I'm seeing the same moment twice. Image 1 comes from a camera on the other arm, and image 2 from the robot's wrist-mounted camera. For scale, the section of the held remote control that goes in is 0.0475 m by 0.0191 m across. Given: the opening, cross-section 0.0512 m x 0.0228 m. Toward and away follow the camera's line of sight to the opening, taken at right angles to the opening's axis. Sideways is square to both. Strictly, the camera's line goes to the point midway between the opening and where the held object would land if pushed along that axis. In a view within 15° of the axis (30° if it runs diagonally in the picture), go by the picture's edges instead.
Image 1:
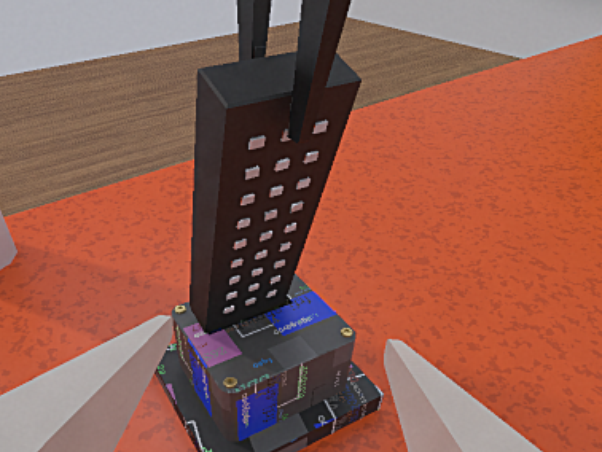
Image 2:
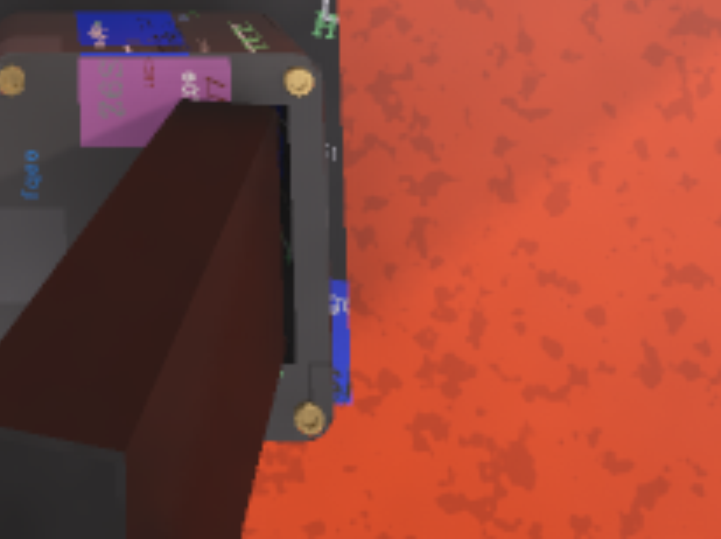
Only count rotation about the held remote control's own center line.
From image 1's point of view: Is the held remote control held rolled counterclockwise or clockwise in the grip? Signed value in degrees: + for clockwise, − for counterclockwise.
0
